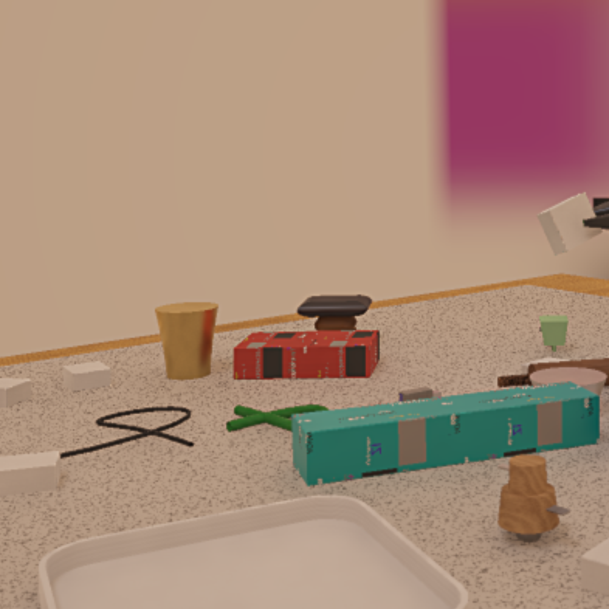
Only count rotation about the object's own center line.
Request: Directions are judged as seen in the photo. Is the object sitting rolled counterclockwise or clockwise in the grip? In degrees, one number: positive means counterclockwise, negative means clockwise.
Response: 17
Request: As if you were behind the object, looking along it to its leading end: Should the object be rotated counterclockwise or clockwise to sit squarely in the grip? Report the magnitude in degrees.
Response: Counterclockwise, 17°
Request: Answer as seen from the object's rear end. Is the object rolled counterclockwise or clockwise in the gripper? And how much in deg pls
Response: Clockwise, 17°
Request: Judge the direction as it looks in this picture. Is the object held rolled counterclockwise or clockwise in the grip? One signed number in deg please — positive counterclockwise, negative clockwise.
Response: 17
